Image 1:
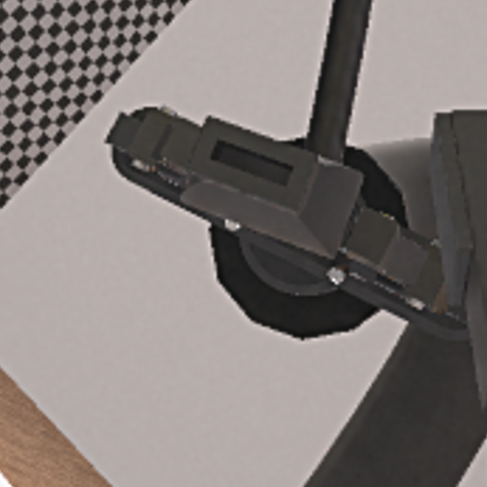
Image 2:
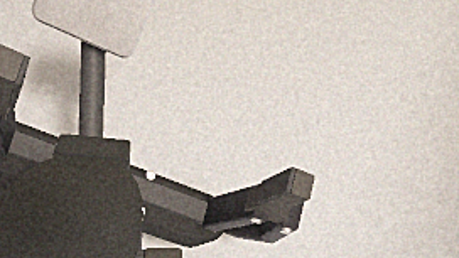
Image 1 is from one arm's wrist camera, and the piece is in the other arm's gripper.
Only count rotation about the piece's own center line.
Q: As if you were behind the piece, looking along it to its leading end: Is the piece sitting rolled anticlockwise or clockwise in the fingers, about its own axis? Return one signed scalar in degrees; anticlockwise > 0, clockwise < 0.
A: -6
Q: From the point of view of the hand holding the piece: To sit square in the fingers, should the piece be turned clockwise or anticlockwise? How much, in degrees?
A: Anticlockwise, 6 degrees
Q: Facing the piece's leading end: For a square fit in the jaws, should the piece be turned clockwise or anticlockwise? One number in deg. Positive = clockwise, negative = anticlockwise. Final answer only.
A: 6
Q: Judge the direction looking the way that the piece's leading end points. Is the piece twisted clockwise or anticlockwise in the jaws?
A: Clockwise
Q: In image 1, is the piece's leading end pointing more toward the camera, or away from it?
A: Toward
